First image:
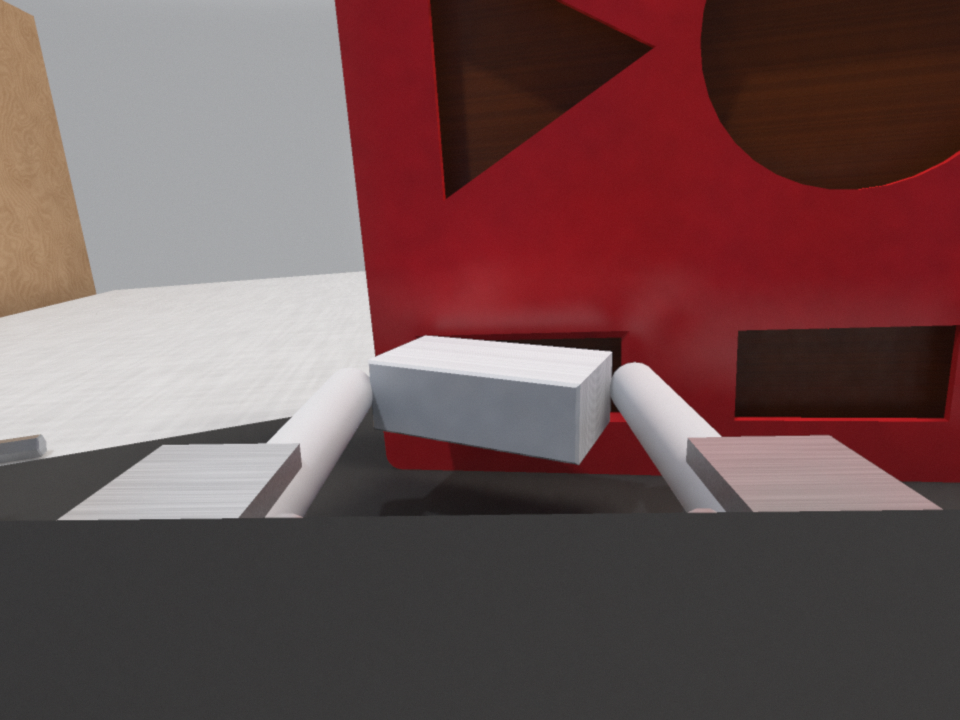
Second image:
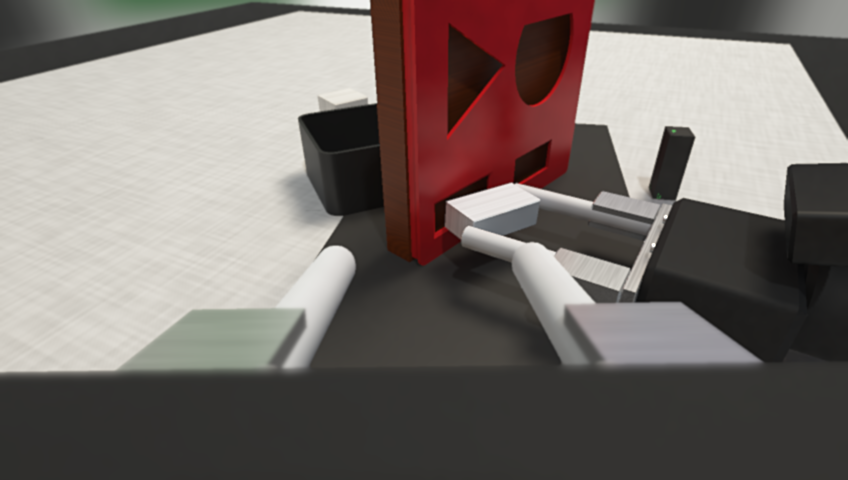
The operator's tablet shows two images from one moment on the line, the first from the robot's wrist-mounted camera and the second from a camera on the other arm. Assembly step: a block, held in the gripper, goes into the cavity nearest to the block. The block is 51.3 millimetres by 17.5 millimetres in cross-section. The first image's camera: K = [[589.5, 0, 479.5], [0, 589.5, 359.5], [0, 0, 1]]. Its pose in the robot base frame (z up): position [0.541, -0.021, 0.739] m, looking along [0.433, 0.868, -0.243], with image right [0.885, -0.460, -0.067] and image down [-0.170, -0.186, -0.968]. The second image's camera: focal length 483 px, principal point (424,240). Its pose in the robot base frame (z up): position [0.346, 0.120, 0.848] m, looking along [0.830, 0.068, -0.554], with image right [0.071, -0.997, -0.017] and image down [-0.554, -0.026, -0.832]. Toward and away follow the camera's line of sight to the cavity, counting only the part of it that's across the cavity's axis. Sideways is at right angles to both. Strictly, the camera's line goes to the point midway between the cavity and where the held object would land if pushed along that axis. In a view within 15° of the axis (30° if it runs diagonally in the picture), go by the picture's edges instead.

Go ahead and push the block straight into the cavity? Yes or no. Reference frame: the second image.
No. Tilt the block's back end 9 deg toward the top of the picture and 12 deg to the far side, pivoting on its leading end. Twist it 3 deg counterclockwise, as seen from its back end. Shift the block 3 mm toward the bottom of the picture and 2 mm to the far side. Then guide it straight in.
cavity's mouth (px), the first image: (520,378)
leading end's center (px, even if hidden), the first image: (513,375)
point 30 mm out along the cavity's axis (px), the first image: (503,414)
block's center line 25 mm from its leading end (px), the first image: (470,406)
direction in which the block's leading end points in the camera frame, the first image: [0.43, -0.25, 0.86]
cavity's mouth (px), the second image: (464,203)
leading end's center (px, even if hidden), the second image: (478,203)
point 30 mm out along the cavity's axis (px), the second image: (502,219)
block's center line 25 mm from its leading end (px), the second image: (504,221)
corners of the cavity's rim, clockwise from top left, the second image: (436,205), (490,174), (489,202), (436,235)
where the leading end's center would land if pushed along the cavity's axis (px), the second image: (464,198)
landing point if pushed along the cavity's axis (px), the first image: (519,364)
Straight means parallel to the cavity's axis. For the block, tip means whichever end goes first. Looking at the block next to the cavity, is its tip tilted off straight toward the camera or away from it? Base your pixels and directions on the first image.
Its tip is tilted off toward the camera.
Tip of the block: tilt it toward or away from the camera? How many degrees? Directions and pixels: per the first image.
Away, 7°
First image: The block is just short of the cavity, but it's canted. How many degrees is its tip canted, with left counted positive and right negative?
-13°
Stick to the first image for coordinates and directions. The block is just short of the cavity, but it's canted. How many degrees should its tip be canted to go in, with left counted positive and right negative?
+13°
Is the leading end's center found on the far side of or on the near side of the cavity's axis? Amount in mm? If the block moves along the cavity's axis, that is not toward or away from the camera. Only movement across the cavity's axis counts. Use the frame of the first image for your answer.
near side, 4 mm
